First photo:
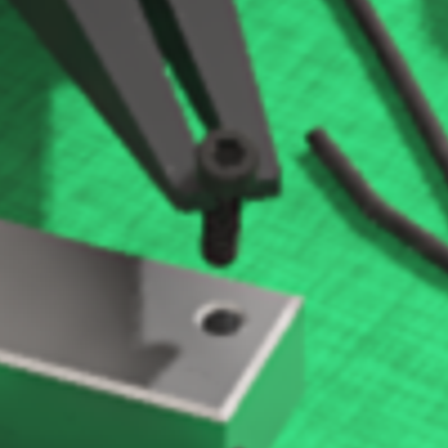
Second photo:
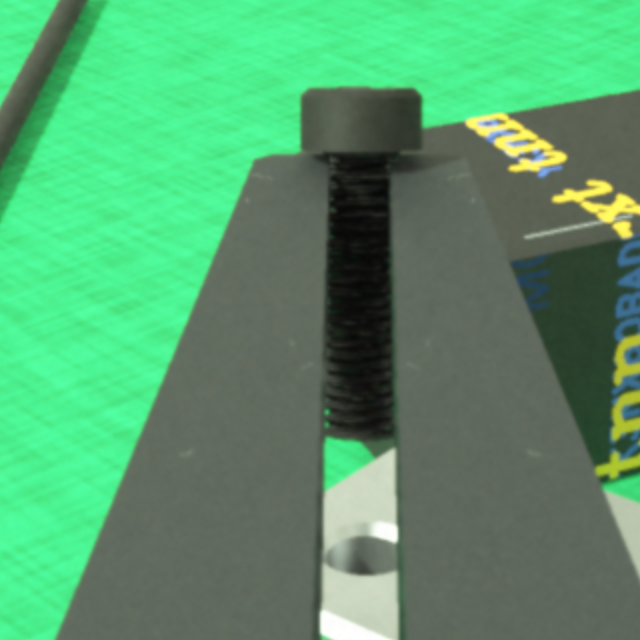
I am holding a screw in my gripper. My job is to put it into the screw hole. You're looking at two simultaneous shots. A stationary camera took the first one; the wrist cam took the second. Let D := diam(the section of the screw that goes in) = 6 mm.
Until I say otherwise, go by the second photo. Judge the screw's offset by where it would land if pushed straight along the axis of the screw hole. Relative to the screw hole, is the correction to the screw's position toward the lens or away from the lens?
Away from the lens
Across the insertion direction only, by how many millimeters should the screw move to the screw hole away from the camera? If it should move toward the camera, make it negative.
+2 mm
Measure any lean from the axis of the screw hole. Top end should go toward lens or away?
toward
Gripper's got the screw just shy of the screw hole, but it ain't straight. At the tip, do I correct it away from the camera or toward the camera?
Away
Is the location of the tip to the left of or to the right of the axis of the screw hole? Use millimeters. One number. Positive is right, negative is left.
-1
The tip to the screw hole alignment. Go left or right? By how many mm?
Right, 1 mm
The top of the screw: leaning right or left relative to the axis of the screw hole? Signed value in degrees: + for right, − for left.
0
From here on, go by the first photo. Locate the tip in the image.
(219, 252)
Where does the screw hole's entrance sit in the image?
(221, 318)
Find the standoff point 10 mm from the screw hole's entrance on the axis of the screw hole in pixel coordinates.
(219, 267)
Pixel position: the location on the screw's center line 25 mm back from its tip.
(227, 158)
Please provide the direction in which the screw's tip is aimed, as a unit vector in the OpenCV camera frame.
[-0.14, 0.40, 0.91]
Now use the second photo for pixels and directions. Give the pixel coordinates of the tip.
(360, 435)
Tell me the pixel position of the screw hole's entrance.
(367, 548)
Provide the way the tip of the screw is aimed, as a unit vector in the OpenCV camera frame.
[0.00, 1.00, 0.08]
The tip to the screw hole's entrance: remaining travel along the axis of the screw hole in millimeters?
11 mm
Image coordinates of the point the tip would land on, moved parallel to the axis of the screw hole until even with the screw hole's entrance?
(360, 561)
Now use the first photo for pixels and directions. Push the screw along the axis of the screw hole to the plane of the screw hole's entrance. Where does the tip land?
(221, 310)
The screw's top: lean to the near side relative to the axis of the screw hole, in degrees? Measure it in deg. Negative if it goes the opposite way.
19
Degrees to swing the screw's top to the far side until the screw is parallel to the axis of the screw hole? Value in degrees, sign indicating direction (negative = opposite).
19
